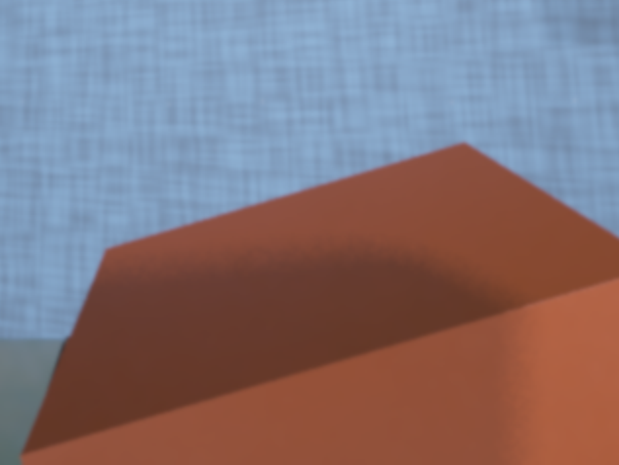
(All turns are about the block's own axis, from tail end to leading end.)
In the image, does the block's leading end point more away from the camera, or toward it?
Away

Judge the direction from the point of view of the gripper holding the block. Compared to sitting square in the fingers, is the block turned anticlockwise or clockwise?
Anticlockwise

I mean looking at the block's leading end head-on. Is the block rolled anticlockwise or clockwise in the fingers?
Clockwise

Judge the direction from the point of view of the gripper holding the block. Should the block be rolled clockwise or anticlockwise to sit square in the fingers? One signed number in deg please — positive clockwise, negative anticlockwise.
17

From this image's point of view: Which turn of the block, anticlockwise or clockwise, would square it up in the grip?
Clockwise
